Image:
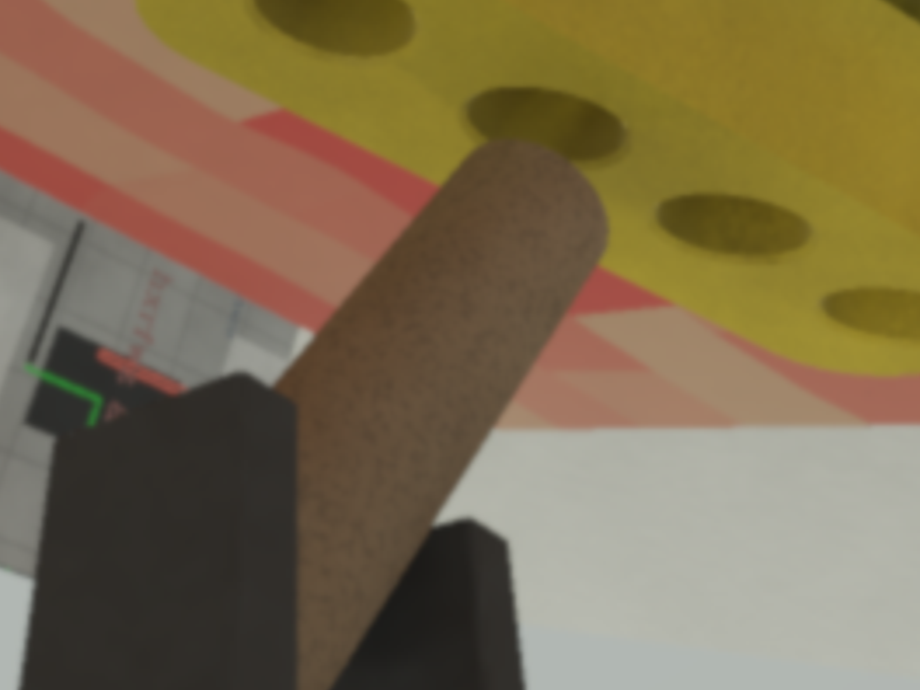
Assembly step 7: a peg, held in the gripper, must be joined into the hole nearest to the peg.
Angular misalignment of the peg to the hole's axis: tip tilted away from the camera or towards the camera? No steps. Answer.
away

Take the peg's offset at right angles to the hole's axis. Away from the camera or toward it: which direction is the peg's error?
Toward the camera.

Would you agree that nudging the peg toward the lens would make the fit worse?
Yes

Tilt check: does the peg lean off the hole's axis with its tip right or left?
right

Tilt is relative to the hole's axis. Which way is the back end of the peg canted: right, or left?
It's canted left.
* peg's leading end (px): [529, 210]
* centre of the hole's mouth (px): [543, 131]
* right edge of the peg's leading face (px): [607, 242]
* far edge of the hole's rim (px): [537, 165]
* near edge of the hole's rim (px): [550, 93]
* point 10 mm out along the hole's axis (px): [529, 215]
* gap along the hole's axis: 10.9 mm
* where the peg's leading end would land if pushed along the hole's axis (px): [546, 116]
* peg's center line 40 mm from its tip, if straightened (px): [456, 633]
